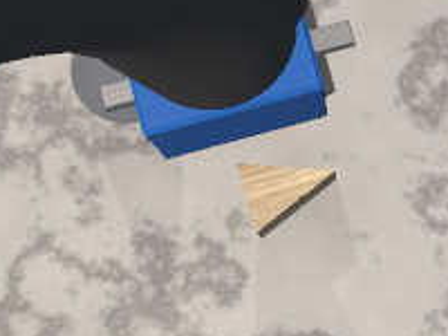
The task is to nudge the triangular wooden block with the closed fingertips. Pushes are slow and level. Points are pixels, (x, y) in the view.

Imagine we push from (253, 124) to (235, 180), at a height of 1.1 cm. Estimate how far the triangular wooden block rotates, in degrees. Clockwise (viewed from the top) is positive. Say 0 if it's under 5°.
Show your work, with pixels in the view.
In the view, it goes mostly down.
The center of mass is at (278, 192).
The push's line passes left of the center of mass.
Pushing down, left of the center of mass, turns it counterclockwise.
Answer: -35
